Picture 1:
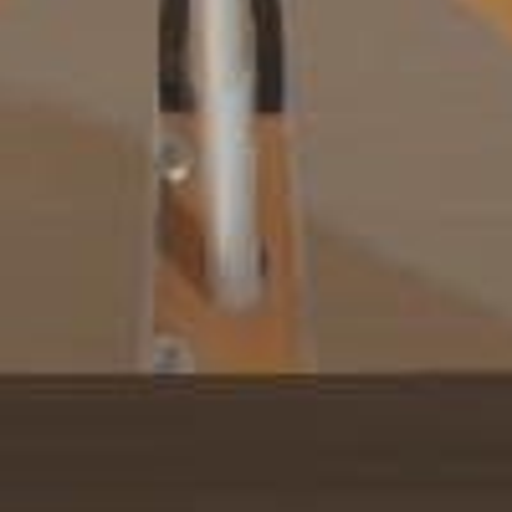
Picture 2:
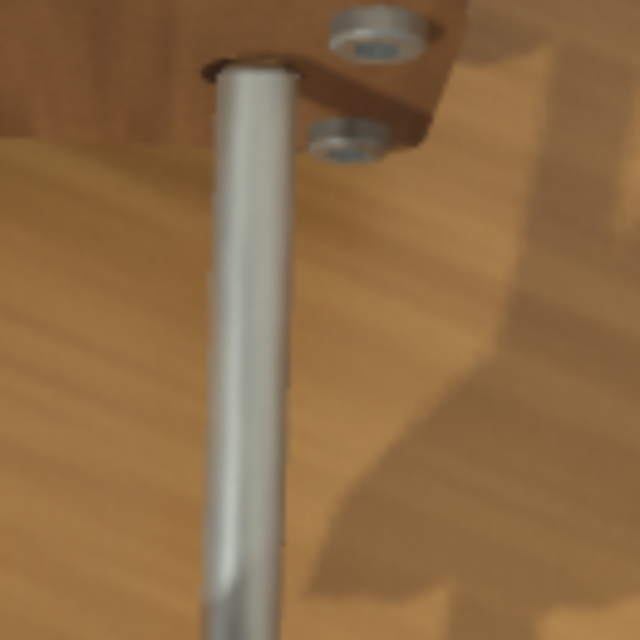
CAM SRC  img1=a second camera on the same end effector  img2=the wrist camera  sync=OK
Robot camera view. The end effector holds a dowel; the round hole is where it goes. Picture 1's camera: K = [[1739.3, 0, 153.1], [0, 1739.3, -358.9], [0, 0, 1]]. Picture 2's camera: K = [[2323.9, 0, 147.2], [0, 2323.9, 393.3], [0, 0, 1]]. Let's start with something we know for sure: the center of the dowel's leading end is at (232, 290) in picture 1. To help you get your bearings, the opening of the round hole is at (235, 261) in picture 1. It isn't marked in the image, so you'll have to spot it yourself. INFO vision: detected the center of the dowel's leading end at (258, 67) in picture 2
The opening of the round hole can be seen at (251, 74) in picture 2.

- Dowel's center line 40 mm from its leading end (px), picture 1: (221, 11)
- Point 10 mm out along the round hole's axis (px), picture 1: (234, 217)
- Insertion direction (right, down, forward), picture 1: [0.04, 0.69, 0.72]
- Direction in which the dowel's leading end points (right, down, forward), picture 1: [0.05, 0.83, 0.56]
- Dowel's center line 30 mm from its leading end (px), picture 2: (243, 533)
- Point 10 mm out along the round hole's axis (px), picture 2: (244, 221)
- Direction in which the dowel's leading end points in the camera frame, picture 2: [0.03, -1.00, -0.02]
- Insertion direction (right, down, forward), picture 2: [0.05, -0.98, 0.19]
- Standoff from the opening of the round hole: 1 mm
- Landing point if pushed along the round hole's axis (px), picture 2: (258, 58)
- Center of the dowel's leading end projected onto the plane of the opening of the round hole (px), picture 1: (232, 292)
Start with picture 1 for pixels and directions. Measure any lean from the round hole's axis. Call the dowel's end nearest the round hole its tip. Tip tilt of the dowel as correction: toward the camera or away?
As correction, the tip should be tilted 12° away from the camera.
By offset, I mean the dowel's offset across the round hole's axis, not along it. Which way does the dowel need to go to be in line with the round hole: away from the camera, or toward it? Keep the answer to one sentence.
It needs to go away from the camera.
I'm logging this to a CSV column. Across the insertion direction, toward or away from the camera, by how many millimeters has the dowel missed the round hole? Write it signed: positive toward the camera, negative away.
3
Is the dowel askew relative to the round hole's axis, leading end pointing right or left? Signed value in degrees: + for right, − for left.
+1
